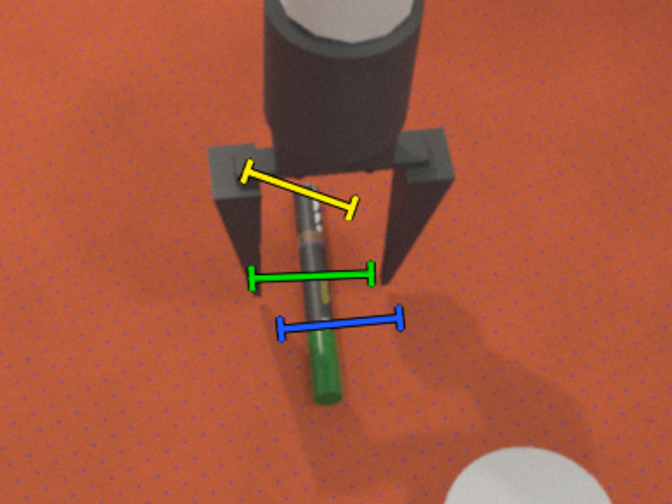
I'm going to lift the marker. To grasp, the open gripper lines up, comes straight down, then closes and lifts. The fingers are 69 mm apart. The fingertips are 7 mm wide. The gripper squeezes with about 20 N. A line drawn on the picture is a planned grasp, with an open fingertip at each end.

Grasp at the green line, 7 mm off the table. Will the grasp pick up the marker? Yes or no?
Yes
